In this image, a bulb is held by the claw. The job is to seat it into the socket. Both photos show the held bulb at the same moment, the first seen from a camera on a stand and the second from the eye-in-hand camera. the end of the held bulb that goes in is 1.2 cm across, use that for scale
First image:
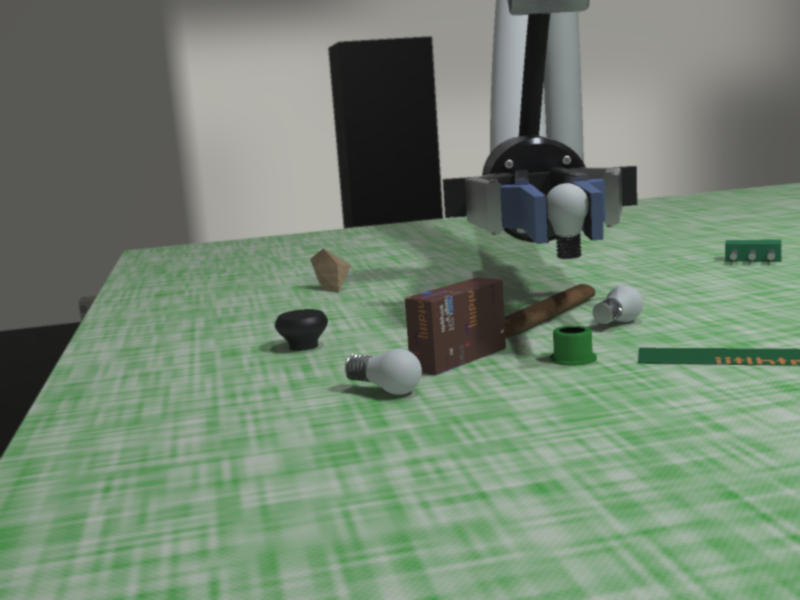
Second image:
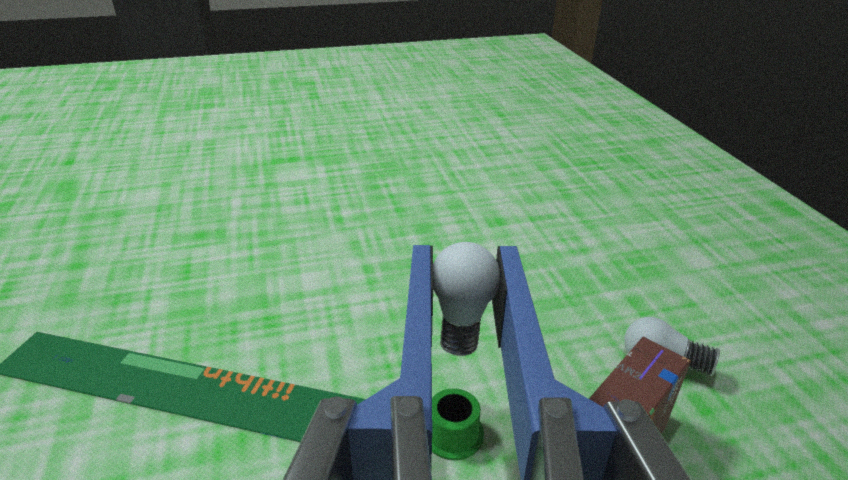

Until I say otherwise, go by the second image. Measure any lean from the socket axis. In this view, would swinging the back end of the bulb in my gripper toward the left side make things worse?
No
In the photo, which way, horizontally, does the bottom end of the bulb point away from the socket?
Left
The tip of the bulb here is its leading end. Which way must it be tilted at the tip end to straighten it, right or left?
right
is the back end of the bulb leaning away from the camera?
yes
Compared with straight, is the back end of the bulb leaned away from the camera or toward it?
Away from the camera
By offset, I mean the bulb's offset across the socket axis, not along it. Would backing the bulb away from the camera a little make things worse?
No
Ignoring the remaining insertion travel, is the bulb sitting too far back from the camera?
No.
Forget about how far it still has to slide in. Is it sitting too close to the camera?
Yes
